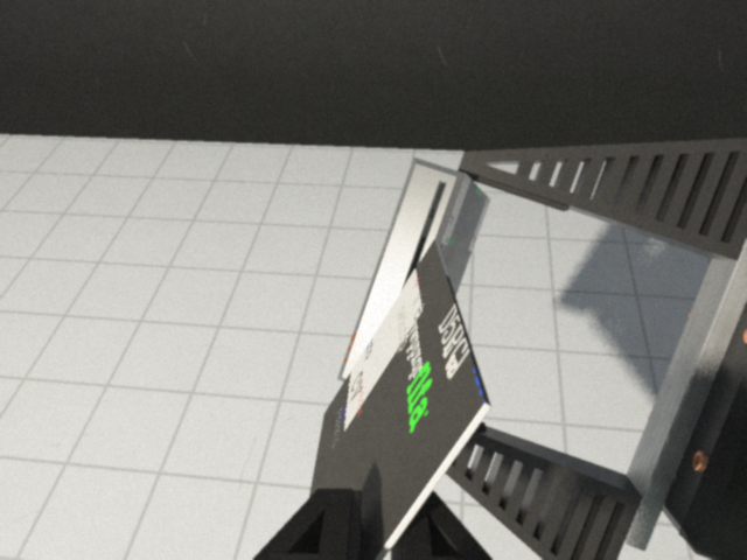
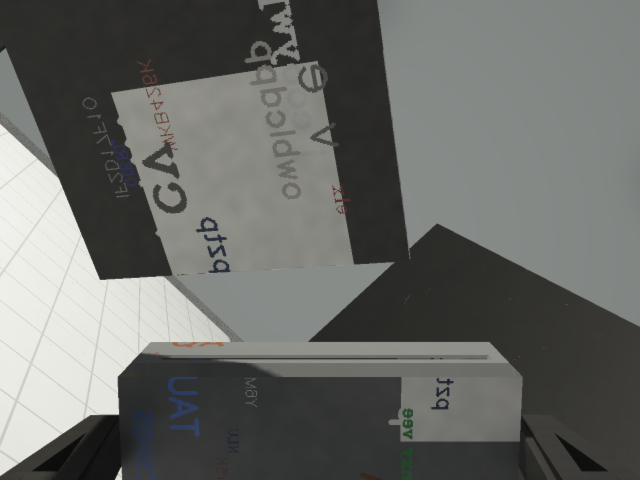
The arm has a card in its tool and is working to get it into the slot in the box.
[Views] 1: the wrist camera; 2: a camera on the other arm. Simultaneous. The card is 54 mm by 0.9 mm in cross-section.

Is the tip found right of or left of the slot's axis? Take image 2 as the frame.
left
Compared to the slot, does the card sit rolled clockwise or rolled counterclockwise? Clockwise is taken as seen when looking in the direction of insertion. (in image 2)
clockwise
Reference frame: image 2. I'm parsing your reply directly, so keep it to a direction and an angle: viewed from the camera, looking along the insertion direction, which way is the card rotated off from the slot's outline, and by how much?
clockwise 13°
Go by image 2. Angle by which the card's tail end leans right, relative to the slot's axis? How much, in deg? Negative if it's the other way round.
-11
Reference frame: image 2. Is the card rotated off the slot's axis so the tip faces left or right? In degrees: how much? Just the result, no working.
11° right
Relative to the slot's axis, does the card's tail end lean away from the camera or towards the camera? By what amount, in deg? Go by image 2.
19° towards
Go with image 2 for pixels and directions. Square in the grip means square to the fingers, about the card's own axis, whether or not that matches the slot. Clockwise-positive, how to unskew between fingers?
-30°
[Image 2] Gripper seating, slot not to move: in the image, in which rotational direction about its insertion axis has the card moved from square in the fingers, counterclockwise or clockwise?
Clockwise
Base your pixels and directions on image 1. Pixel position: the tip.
(378,330)
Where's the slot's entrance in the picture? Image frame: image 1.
(408,280)
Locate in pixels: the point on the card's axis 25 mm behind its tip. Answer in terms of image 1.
(377,371)
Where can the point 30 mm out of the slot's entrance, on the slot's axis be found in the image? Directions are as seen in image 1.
(379,281)
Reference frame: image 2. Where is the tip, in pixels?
(244,270)
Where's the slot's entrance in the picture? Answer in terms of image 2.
(324,357)
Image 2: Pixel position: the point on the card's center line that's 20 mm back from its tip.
(213,155)
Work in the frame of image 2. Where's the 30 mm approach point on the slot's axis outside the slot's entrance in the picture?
(325,176)
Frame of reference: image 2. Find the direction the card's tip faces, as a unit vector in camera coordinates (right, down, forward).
[0.18, 0.88, 0.44]
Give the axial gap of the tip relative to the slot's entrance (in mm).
14.7
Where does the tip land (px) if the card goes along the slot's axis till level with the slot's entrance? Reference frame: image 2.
(246,357)
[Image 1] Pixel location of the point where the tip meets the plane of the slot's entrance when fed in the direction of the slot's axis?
(392,325)
